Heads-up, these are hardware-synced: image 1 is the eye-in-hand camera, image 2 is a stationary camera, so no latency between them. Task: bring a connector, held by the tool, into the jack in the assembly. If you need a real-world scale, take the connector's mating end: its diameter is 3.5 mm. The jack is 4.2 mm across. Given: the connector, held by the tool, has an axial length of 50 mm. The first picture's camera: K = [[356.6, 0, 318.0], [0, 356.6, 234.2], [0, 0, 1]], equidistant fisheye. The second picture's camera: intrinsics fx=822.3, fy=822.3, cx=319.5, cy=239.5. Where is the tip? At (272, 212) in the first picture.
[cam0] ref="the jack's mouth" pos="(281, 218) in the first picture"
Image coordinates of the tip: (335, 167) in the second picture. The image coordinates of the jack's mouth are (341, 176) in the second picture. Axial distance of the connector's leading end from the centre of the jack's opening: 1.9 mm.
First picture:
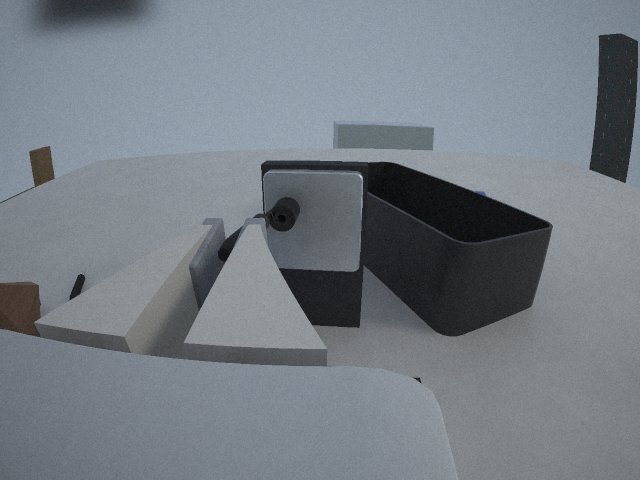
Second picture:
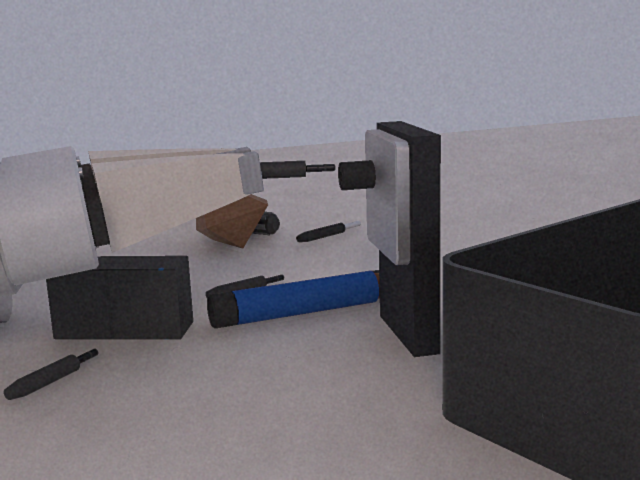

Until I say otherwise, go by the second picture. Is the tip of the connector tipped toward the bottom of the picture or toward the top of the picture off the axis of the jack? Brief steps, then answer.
Tip at (335, 167)
30 mm back along its center line: (271, 170)
If it were straight, that would be at (272, 171)
The difference has a component of 1.9 px toward the top of the picture
At about 2.15 px/mm, that's 1.9 / 2.15 = 0.9 mm
Its back end leans asin(0.9 / 30) = 2° that way, so its tip points toward the bottom of the picture
=> down
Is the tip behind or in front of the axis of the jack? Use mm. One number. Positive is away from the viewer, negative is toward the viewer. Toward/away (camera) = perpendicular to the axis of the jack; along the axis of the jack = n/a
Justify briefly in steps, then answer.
The second picture: tip at (335, 167), jack at (341, 176)
The first picture: tip at (272, 212), jack at (281, 218)
Let g be the gap along the axis, d the offset away from the second picture's camera, and s the offset downward in the second picture
s ≈ -4.4 mm
In the second picture it looks 2.5 mm out along the axis: 0.98 g + 0.22 d = 2.5
In the first picture it looks -5.3 mm across the axis (right is positive): -0.74 d + 0.67 s = -5.3
Solving: g = 1.8 mm, d = 3.2 mm
=> 3.2
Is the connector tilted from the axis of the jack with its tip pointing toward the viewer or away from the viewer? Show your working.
If it were straight, the connector would be seen about 78° from end-on
It's seen about 84° from end-on
Its back end leans 84 - 78 = 6° away from the viewer, so its tip points toward the viewer
=> toward
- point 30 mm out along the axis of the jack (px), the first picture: (266, 243)
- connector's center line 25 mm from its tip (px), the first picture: (251, 230)
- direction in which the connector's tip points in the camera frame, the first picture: [0.23, -0.35, 0.91]
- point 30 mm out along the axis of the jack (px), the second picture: (277, 181)
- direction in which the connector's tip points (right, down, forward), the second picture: [1.00, -0.05, 0.08]
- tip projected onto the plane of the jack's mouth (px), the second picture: (339, 167)
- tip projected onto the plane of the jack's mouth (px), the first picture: (273, 211)
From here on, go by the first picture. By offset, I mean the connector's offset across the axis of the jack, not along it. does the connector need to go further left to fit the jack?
no
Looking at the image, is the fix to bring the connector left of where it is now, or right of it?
The fix is to bring it right.
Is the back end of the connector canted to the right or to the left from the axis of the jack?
left
